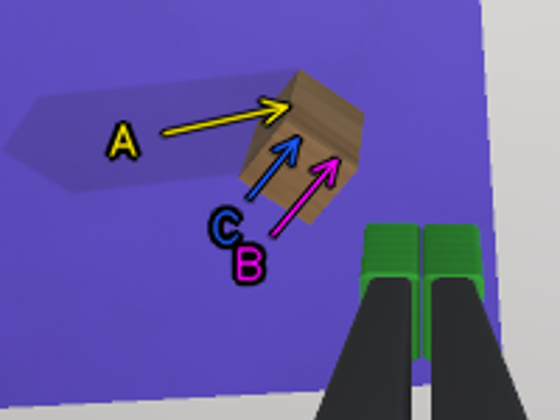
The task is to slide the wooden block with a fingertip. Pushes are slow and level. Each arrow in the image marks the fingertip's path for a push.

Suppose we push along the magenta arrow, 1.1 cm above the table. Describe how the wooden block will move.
It slides, and turns counterclockwise by about 45° (seen from above).
